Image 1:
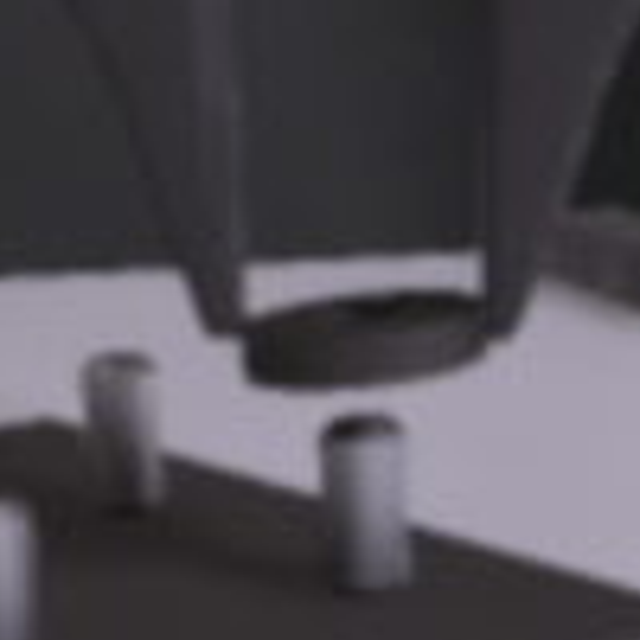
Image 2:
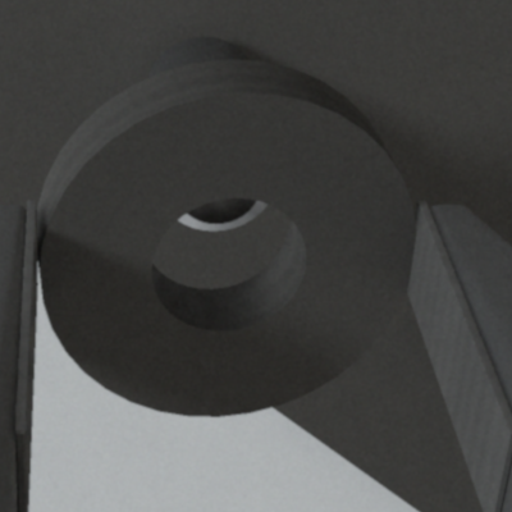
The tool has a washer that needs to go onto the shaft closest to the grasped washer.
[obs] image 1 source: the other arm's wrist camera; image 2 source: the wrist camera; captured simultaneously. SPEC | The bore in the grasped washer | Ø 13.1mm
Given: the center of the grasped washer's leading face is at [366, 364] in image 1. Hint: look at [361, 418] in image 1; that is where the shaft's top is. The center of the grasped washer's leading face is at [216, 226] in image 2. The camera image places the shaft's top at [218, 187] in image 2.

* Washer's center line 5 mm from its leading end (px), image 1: [362, 326]
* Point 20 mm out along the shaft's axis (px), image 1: [358, 263]
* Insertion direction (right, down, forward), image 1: [0.05, 0.95, 0.31]
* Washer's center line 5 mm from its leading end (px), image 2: [225, 256]
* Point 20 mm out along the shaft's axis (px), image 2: [238, 309]
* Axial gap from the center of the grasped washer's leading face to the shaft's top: 7.0 mm
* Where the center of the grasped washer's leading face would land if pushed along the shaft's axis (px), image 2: [210, 187]
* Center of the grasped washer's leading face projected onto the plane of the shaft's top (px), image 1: [367, 418]
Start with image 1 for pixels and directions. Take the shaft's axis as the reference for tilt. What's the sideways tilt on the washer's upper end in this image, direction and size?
Left, 5°
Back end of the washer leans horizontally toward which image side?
Left
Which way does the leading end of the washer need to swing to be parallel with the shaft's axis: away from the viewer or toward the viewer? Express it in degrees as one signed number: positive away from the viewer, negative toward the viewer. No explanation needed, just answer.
+1
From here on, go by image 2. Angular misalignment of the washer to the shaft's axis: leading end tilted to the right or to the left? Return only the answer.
Left
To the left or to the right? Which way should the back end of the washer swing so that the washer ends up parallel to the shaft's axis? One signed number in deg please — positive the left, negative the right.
+5
